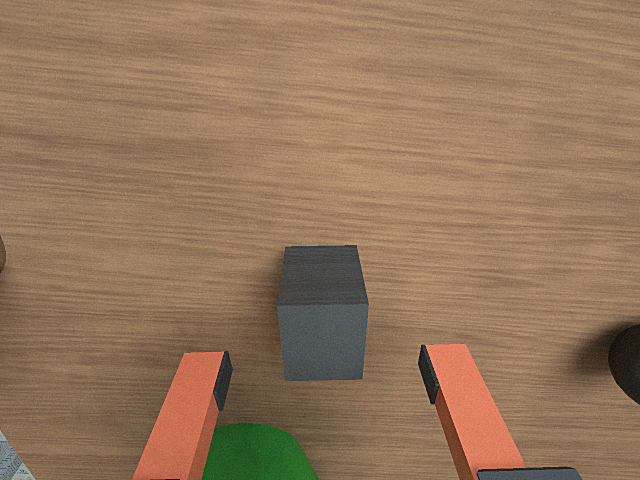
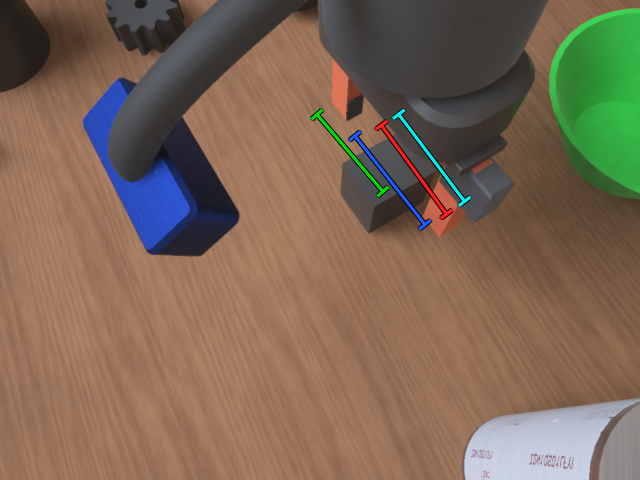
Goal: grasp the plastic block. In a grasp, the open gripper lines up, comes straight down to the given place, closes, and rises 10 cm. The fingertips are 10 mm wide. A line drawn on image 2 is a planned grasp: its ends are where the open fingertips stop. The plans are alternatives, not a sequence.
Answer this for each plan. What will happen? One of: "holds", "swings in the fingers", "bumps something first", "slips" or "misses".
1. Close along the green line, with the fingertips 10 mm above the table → bumps something first
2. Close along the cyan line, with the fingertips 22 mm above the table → misses
